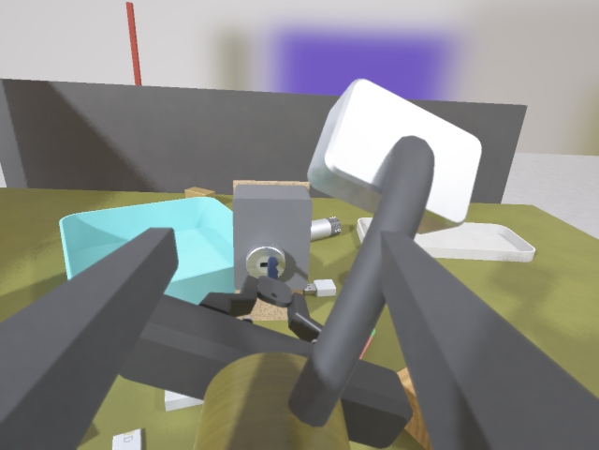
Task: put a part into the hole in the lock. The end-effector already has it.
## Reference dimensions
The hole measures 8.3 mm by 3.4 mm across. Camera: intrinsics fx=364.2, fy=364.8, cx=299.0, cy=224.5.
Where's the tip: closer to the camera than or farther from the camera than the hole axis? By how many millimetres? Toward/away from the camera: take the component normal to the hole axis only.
Closer, 5.3 mm
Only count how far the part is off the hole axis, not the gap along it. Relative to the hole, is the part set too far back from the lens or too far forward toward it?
Too far forward toward the lens, 5.3 mm.
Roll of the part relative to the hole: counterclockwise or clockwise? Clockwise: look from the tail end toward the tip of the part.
Clockwise
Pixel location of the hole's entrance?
(266, 264)
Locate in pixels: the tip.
(273, 258)
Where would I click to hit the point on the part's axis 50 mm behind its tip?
(273, 300)
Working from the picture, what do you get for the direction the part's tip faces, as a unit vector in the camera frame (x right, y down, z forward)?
[-0.07, -0.38, 0.92]
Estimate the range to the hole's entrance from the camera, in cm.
25.8 cm
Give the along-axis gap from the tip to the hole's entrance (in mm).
1.5 mm
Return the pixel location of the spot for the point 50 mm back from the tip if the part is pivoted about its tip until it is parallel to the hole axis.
(276, 299)
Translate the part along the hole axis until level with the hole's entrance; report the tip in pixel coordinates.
(273, 257)
